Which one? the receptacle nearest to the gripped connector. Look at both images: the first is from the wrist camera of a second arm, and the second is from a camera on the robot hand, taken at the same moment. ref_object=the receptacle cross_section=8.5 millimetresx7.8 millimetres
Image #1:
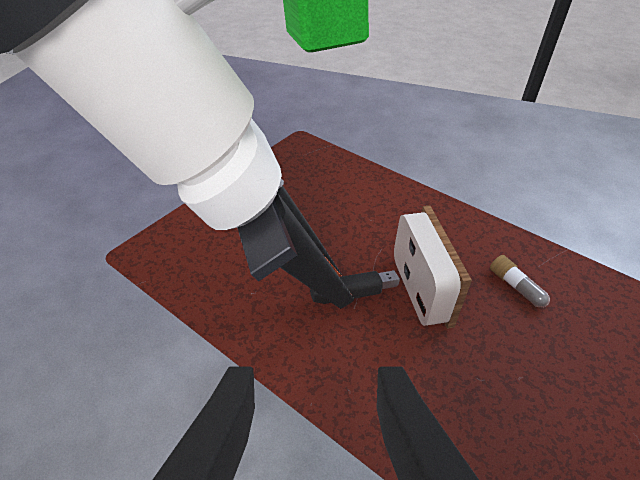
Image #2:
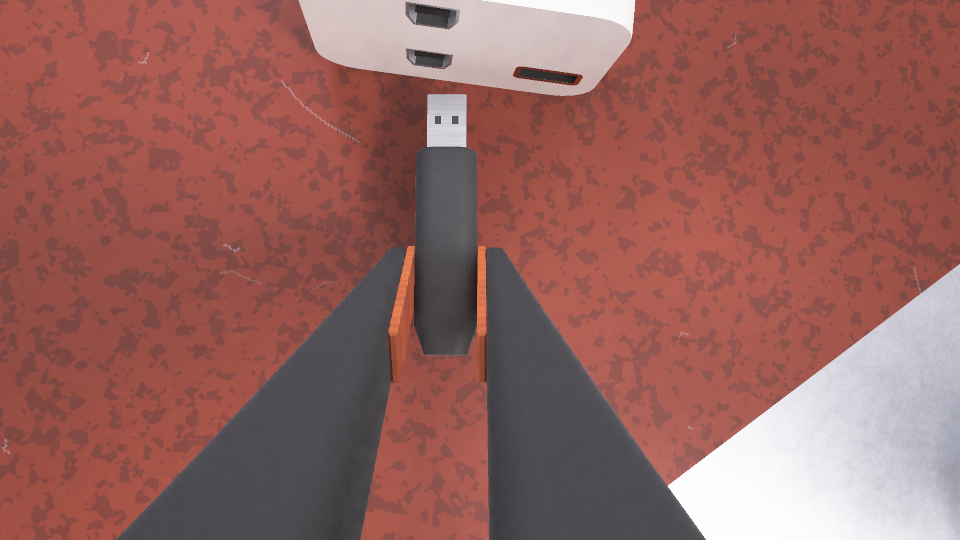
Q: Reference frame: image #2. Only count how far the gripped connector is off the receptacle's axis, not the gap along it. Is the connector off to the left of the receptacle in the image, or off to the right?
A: It's off to the right.

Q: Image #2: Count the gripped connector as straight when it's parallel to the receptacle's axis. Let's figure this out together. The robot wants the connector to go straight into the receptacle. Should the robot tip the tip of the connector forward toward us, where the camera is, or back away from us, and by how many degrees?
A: Forward toward us, 4.3 degrees.

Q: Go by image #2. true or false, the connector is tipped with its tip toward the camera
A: false

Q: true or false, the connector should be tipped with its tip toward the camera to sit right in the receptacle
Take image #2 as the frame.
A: true

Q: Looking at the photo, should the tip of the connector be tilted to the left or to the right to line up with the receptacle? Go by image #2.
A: To the right.

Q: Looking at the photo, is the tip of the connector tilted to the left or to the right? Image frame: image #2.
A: To the left.

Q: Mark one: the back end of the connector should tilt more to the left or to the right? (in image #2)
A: left

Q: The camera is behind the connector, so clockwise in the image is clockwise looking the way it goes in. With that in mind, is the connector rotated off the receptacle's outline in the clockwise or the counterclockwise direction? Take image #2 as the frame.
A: It's rotated off in the counterclockwise direction.

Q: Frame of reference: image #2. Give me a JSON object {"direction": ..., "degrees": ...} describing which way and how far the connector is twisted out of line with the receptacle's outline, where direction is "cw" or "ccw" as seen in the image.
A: {"direction": "ccw", "degrees": 5.9}
